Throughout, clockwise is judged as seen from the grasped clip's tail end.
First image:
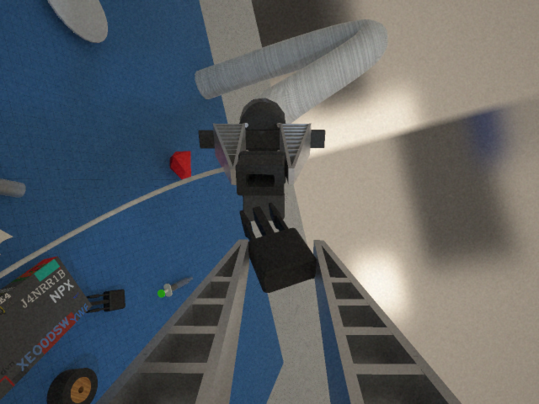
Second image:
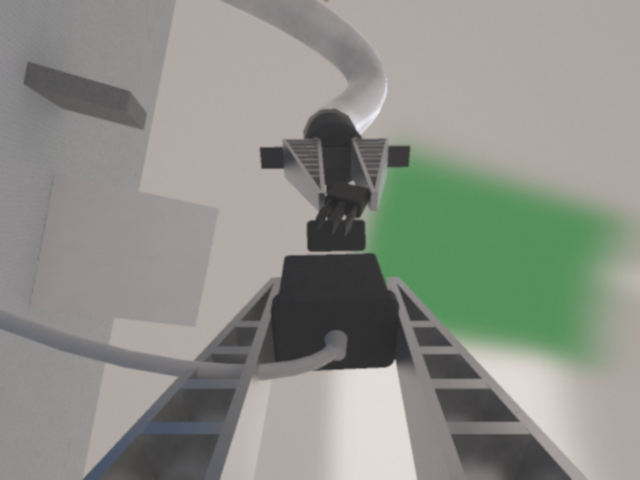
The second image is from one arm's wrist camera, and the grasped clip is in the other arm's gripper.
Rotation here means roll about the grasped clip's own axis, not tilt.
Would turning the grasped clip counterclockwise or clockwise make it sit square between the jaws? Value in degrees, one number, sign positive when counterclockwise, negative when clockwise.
-6
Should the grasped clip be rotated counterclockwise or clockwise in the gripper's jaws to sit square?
clockwise
